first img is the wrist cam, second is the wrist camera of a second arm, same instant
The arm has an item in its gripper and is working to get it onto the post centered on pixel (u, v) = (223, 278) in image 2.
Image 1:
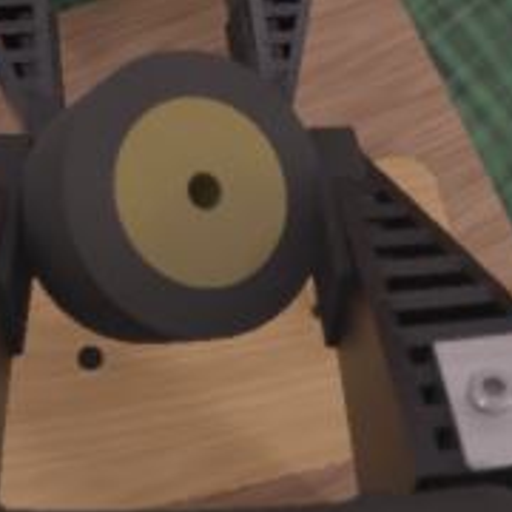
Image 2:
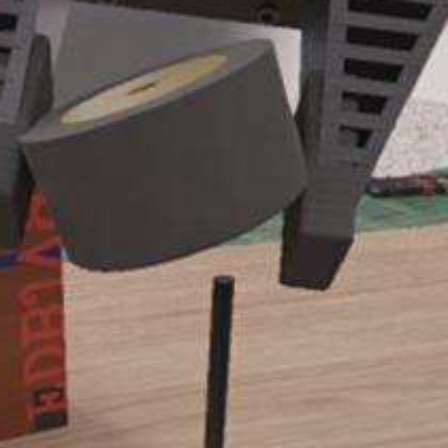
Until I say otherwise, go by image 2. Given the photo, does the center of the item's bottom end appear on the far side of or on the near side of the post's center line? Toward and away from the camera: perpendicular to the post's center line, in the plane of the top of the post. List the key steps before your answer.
Leading end at x=185, y=216, post at x=223, y=278
Gap along the axis ≈ 19.6 mm
Pushed straight on, it lands at x=181, y=325
Its miss has a component of 48.5 px to the near side
Scale that way ≈ 2.18 px/mm
Offset = 48.5 / 2.18 = 22.2 mm
Answer: Near side
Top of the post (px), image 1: x=90, y=357
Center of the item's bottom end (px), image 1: x=140, y=215
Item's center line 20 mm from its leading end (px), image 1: x=201, y=192
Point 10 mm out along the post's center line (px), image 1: x=91, y=357
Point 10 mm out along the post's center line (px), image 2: x=226, y=229
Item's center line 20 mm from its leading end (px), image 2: x=144, y=95
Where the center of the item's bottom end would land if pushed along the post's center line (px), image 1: x=132, y=233
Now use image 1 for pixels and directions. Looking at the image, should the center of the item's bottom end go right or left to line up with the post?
Left
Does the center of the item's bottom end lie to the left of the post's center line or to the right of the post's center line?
Right
